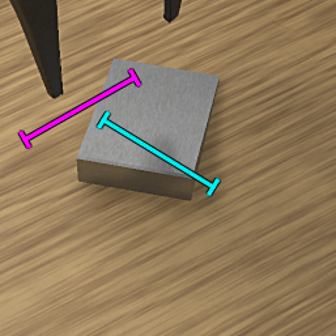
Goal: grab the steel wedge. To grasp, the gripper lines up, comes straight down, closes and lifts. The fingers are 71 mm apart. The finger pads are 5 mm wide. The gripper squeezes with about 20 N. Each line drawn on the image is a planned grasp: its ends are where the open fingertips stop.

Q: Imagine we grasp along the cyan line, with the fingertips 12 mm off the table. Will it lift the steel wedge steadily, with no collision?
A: No.
